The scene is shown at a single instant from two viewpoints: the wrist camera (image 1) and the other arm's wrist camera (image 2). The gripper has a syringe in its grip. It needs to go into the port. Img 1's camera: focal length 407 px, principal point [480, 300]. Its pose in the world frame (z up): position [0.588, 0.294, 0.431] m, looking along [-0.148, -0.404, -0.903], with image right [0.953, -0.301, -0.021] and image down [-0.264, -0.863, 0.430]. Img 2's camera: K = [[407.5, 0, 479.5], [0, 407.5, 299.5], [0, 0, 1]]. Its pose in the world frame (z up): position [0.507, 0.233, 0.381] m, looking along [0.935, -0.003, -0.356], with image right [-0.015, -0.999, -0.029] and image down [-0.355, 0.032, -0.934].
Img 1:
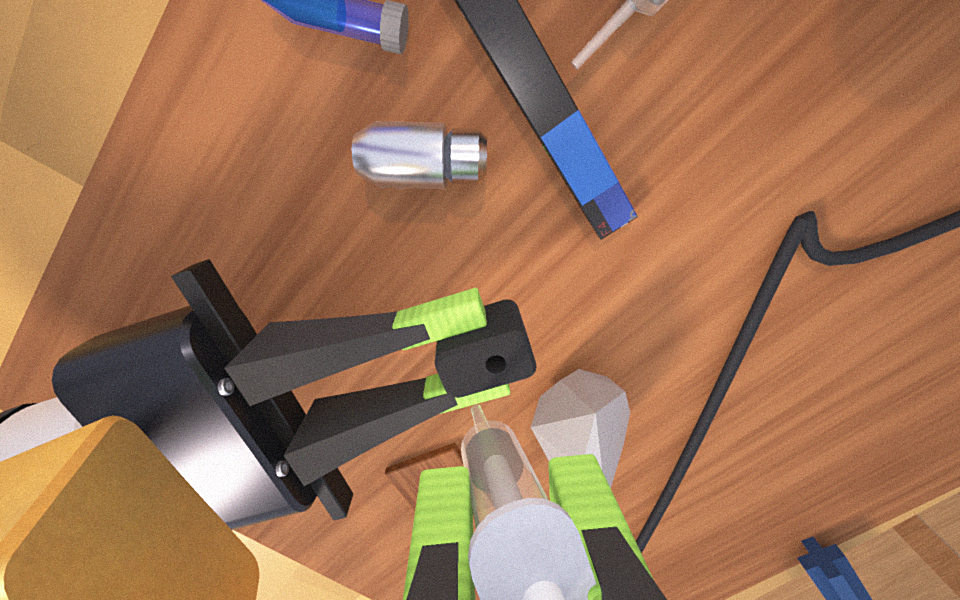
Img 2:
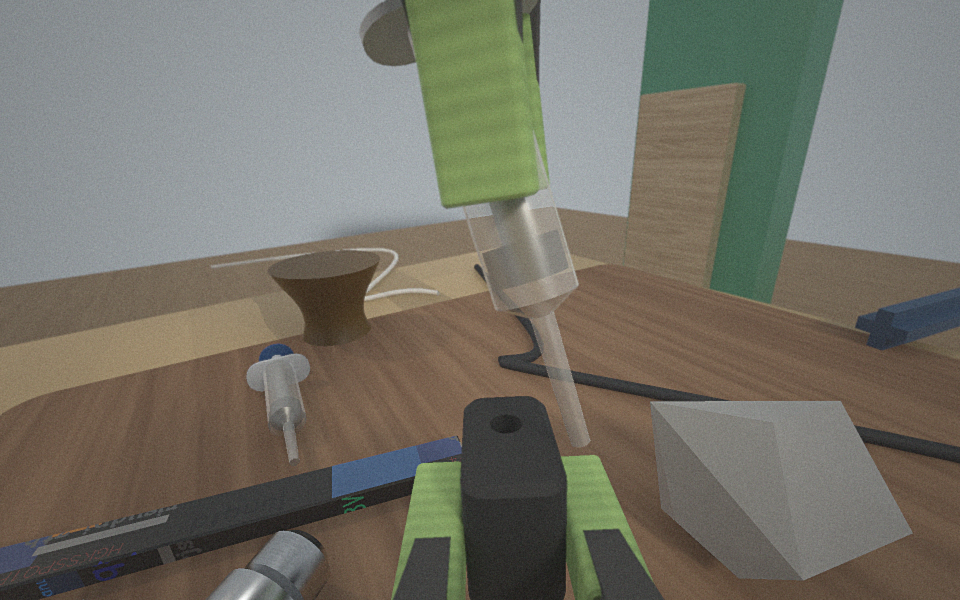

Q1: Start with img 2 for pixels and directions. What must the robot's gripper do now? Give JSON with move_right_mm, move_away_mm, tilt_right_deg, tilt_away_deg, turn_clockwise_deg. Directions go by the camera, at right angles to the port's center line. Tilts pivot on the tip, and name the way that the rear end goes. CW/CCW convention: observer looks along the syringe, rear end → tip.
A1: {"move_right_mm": -12.9, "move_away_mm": 8.0, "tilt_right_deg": 16, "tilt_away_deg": -8, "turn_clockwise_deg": 0}
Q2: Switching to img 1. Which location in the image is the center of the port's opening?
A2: [495, 364]
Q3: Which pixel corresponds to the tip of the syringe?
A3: [476, 409]
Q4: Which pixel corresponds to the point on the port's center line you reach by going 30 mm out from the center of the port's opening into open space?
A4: [507, 437]
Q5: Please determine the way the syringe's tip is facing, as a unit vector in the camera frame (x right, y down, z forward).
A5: [-0.14, -0.10, 0.99]
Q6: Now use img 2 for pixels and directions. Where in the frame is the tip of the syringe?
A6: [580, 442]
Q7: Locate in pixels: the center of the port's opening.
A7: [505, 423]
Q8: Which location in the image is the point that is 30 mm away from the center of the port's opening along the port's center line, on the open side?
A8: [500, 266]
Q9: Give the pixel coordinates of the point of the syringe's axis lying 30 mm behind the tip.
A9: [526, 266]
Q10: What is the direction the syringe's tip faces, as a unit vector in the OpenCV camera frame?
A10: [0.30, 0.95, 0.10]
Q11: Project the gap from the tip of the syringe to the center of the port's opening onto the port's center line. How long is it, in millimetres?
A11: 2.3 mm
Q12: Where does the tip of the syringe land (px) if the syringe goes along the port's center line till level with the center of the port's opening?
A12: [580, 454]
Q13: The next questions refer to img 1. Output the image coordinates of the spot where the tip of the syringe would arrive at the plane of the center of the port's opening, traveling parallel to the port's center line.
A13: [475, 404]
